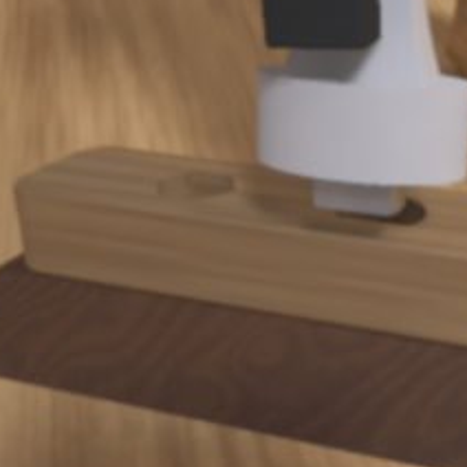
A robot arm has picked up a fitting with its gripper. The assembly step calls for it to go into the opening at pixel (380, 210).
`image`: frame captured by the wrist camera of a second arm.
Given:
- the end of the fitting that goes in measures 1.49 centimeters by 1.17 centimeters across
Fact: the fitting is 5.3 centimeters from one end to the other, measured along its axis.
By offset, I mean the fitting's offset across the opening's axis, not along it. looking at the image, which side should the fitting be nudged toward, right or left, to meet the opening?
right
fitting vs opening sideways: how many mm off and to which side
3.8 mm, left
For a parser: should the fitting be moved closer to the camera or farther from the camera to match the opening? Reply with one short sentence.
It should be moved farther from the camera.
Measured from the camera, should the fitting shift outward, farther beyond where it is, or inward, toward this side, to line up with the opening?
Outward
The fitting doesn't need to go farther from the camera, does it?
Yes, it does.
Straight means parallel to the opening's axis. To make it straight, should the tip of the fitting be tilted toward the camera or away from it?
The tip should be tilted 3° away from the camera.
